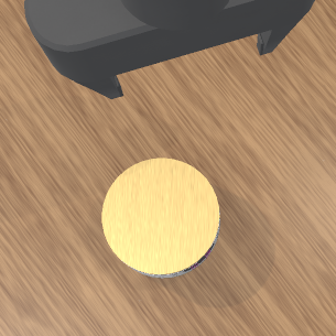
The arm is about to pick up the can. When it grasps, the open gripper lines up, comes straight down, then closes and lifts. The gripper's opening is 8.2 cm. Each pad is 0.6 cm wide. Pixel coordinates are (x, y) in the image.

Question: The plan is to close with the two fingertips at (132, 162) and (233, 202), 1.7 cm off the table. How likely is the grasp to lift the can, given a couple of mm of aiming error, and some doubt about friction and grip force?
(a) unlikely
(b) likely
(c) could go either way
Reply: c
